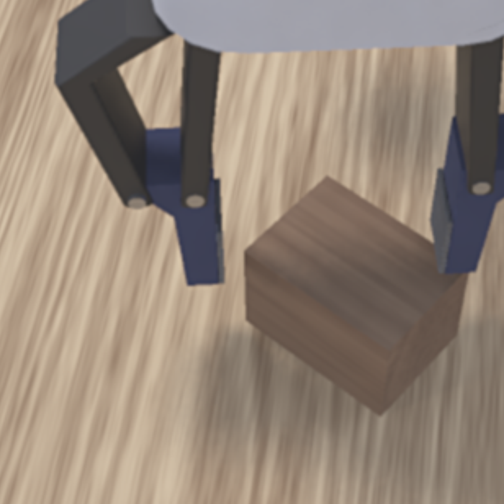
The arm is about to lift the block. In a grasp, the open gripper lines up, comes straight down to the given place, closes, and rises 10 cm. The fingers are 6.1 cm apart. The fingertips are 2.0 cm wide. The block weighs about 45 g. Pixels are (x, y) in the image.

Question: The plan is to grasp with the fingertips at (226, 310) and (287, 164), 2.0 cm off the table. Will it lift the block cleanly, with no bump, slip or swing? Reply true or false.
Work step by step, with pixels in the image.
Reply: Way in: clear.
The fingers overlap it by 1.6 cm from their tips.
They meet a corner or a slope.
That's too steep for friction to hold.
Answer: false
